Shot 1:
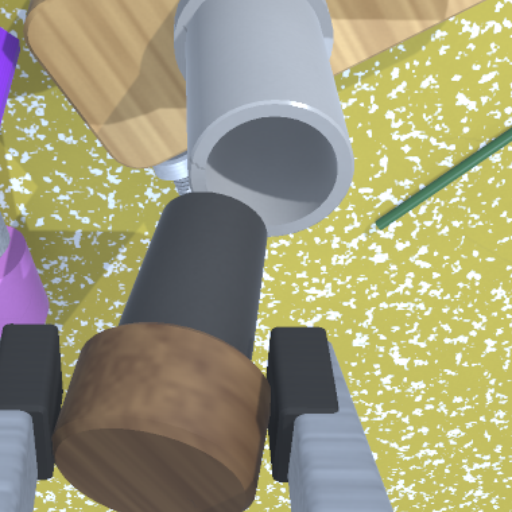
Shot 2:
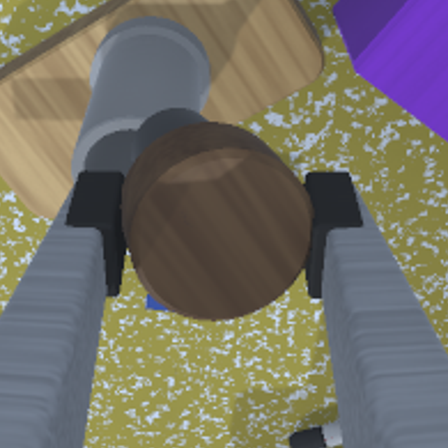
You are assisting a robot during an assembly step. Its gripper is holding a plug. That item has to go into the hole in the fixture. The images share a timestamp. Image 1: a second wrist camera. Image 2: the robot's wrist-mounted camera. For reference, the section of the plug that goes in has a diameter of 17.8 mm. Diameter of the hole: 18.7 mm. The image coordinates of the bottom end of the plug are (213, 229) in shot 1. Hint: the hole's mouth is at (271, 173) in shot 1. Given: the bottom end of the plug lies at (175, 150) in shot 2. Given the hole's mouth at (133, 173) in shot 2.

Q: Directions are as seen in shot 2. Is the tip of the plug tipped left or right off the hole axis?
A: Left

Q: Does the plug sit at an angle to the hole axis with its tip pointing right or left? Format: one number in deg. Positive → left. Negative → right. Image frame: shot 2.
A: 10

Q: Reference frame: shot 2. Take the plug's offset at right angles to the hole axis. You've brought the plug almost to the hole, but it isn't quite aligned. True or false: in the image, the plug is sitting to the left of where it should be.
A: False

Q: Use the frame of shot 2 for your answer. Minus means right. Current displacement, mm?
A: -6.8 mm

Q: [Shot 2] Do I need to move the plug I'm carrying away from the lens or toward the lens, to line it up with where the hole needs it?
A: I need to move it away from the lens.

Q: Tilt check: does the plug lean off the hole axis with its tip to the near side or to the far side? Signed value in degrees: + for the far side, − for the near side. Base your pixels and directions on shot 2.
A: 14

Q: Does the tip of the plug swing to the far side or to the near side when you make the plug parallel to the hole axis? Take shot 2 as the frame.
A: Near side
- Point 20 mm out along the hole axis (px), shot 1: (283, 264)
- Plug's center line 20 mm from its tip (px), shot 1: (184, 344)
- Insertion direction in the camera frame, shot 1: [0.00, -0.59, 0.80]
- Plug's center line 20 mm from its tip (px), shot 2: (197, 190)
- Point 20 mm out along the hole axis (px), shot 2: (123, 238)
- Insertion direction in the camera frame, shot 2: [0.01, -0.38, 0.93]
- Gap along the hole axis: 3.7 mm
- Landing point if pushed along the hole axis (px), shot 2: (176, 140)
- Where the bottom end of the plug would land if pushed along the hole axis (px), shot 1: (212, 213)

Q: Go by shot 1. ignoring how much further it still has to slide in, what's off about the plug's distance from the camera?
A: it's too far

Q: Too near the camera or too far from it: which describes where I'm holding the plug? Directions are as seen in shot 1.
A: Too far from it.

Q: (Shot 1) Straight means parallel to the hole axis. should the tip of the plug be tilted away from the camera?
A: yes
